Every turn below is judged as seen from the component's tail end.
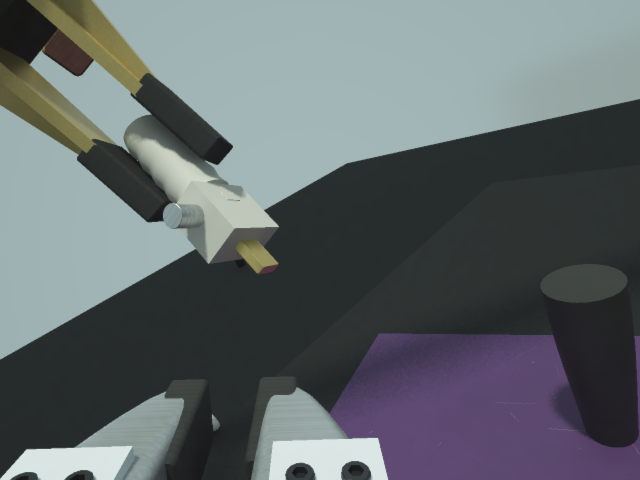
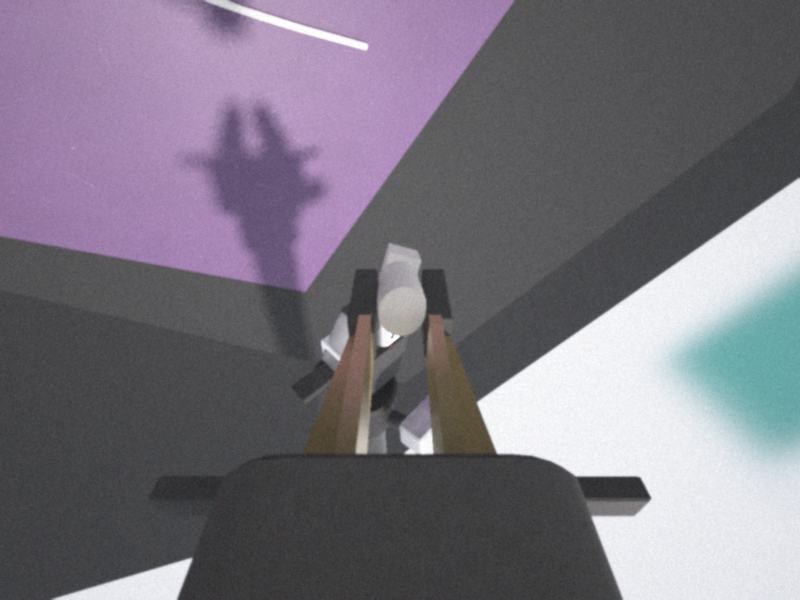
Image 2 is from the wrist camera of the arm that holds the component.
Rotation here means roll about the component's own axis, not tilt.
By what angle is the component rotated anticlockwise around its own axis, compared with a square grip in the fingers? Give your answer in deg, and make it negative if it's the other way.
-15

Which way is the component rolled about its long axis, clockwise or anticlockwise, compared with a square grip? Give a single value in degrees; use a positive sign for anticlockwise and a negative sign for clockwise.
-15
